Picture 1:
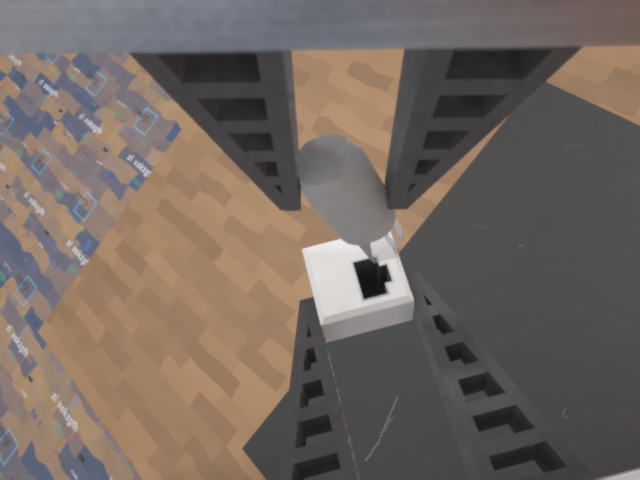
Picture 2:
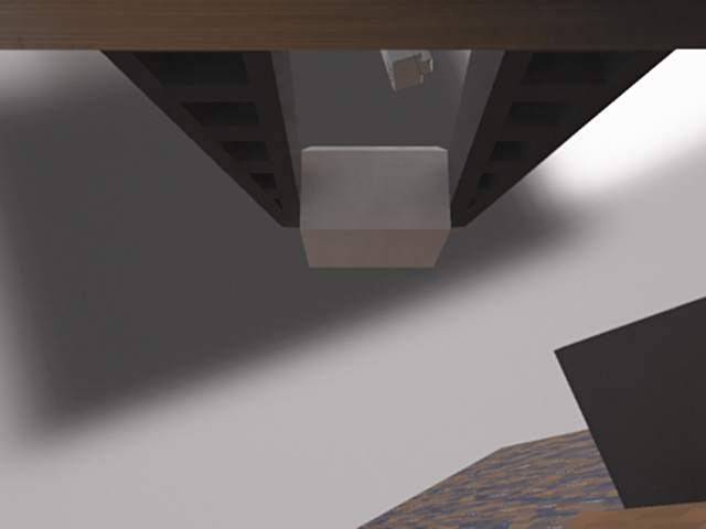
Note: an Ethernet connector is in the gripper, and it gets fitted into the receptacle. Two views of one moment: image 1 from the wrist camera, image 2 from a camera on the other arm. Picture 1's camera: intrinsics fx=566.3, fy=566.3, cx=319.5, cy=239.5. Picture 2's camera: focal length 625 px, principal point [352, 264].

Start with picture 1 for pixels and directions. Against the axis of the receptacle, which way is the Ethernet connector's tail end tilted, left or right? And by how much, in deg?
15 deg left
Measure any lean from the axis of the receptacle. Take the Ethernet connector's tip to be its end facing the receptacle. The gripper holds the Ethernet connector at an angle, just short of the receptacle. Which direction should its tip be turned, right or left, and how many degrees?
Left, 15 degrees
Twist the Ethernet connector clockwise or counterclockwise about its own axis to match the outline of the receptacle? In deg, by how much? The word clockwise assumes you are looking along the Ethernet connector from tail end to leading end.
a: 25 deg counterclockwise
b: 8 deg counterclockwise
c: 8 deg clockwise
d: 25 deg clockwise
b
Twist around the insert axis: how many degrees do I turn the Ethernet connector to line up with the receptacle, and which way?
8°, counterclockwise
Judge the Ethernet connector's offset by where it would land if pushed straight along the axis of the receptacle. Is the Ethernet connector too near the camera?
No
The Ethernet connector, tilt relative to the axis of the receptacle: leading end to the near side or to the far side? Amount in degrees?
4 deg to the far side
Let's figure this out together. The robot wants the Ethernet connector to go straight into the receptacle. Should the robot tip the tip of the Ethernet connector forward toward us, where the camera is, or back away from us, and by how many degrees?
Forward toward us, 4 degrees.
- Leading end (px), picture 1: [382, 240]
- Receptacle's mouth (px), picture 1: [370, 277]
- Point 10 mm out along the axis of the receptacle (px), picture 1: [368, 262]
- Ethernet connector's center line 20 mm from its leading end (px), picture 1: [358, 207]
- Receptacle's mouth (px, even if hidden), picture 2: [390, 164]
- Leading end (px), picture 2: [407, 73]
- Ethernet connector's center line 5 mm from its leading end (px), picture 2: [400, 54]
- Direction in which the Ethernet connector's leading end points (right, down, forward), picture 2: [0.27, 0.93, -0.26]
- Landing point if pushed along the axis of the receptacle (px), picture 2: [410, 164]
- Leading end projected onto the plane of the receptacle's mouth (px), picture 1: [383, 274]
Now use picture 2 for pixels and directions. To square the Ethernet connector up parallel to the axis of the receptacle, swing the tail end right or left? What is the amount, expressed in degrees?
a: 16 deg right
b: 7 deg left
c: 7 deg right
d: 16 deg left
a
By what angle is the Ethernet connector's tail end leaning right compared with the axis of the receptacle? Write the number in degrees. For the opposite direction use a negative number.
-16
